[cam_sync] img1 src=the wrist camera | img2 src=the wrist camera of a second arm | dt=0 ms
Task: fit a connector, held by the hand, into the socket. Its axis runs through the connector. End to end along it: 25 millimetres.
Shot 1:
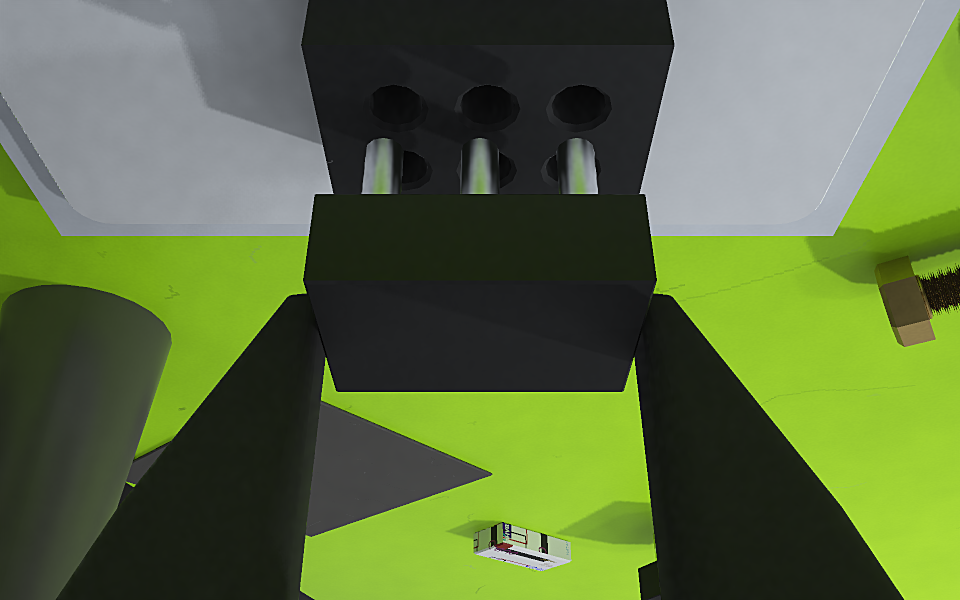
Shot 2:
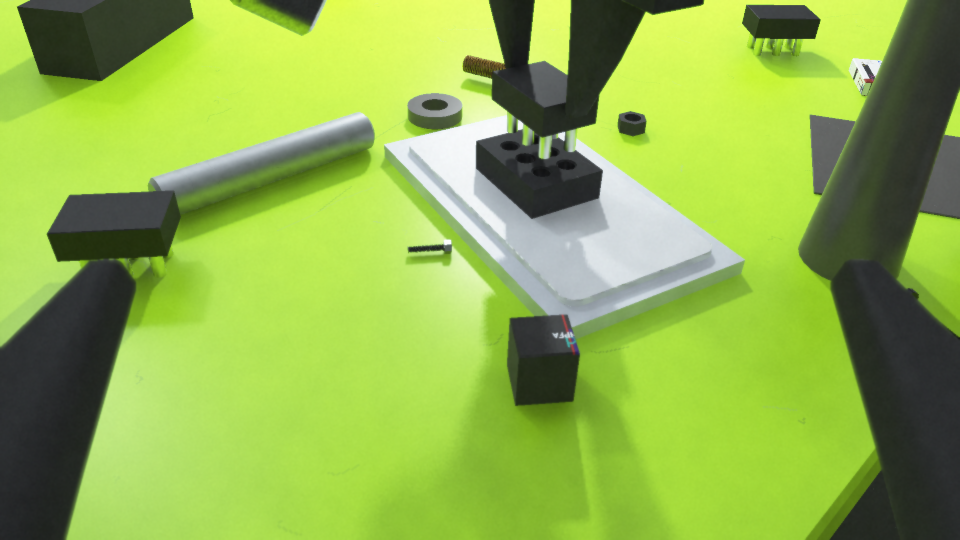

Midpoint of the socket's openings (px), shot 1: (486, 141)
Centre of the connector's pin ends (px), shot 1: (479, 182)
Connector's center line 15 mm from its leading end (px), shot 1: (479, 276)
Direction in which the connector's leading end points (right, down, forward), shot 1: [0.00, -0.84, 0.55]
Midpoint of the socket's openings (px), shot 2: (537, 154)
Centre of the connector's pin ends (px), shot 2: (540, 139)
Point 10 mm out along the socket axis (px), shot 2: (539, 133)
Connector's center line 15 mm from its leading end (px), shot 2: (542, 105)
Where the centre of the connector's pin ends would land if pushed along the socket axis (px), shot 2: (538, 156)
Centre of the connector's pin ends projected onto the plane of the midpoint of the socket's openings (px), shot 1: (480, 140)
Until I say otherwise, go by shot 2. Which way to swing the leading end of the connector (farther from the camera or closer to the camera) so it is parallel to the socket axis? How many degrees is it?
0°
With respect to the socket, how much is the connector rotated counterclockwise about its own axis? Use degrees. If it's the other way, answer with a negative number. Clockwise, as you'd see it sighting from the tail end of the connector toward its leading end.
0
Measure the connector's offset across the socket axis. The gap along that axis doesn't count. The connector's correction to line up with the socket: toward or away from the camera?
Away
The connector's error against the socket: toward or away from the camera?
Toward
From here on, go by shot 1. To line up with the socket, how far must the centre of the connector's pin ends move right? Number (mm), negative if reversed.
1.0
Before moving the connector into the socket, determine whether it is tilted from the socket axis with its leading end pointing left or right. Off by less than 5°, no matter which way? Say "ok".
ok
